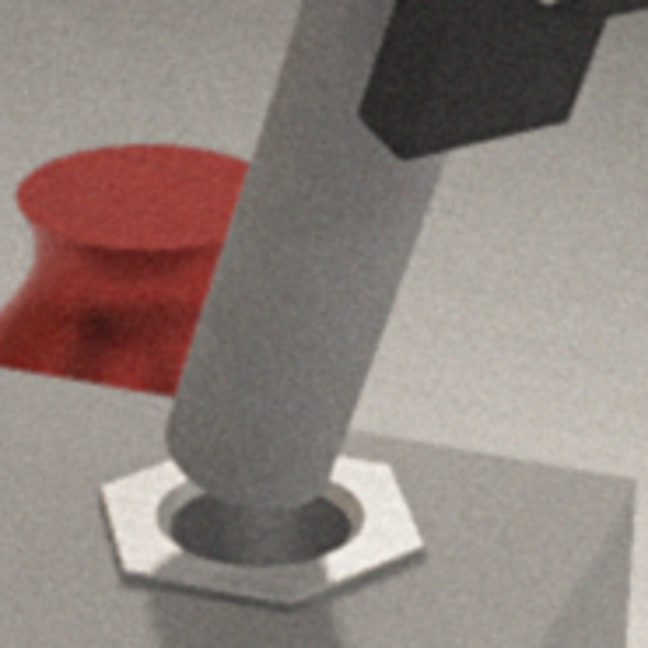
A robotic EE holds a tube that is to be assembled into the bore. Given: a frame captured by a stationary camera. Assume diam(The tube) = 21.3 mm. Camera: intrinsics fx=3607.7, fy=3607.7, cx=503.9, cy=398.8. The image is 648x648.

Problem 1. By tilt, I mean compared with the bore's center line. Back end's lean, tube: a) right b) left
a

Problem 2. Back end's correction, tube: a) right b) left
b

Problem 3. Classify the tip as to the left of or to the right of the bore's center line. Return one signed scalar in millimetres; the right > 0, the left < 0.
-1.6

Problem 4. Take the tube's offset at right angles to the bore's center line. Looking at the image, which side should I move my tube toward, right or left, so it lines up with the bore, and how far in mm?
Right, 1.6 mm

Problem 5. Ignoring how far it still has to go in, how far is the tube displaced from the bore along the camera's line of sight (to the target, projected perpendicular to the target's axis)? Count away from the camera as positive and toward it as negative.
-4.3 mm

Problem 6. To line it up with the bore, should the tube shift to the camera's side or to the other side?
the other side

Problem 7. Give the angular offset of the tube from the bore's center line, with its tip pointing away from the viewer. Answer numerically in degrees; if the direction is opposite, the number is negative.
13

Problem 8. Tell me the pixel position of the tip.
[248, 450]

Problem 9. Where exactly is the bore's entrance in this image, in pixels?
[260, 515]

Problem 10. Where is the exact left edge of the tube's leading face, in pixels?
[164, 433]

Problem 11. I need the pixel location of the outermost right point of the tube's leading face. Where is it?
[331, 466]

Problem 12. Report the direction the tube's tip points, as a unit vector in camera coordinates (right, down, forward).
[-0.29, 0.74, 0.61]

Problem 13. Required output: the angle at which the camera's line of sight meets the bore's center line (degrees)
61°

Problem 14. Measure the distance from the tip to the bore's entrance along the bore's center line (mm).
11.4 mm

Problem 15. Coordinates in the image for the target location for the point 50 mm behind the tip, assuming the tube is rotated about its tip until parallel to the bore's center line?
[251, 71]

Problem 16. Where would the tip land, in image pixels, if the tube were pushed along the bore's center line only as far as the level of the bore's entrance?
[248, 531]
